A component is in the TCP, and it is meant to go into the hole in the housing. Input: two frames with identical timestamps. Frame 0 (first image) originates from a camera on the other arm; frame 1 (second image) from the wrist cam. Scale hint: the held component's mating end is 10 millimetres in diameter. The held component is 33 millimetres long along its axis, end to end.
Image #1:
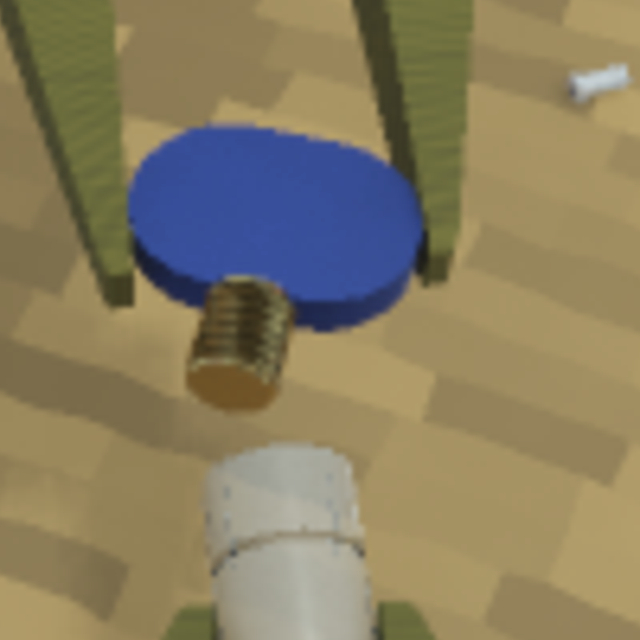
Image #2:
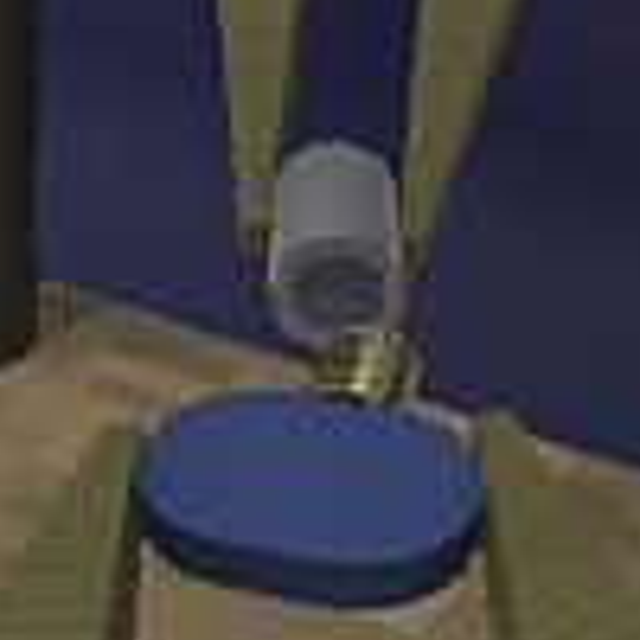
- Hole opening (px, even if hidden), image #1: (276, 481)
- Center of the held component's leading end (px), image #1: (228, 388)
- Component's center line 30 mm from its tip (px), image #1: (288, 172)
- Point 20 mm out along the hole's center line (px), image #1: (253, 312)
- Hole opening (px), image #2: (338, 295)
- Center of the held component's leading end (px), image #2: (375, 360)
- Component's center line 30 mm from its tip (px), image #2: (281, 550)
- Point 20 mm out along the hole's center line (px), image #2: (343, 401)
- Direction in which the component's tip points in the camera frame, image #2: [0.27, -0.57, 0.77]
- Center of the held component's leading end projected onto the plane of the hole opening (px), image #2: (370, 302)
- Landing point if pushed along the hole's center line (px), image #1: (240, 488)
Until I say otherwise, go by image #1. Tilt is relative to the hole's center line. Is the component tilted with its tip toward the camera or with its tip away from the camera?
It's tilted 4° with its tip toward the camera.
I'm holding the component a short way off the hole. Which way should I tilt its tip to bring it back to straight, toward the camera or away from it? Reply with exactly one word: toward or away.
away
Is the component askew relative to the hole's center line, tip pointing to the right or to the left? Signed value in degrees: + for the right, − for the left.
-18
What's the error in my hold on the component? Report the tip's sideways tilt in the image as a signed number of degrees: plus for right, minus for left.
-18°
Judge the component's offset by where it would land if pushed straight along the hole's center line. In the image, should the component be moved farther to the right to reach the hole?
Yes
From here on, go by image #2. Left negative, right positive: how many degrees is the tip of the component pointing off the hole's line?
19°
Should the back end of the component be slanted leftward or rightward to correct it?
It should be slanted rightward.
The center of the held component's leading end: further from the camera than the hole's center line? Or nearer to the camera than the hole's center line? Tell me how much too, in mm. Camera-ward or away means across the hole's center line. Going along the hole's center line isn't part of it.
Further, 1.2 mm
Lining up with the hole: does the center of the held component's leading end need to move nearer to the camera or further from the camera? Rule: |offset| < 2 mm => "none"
none
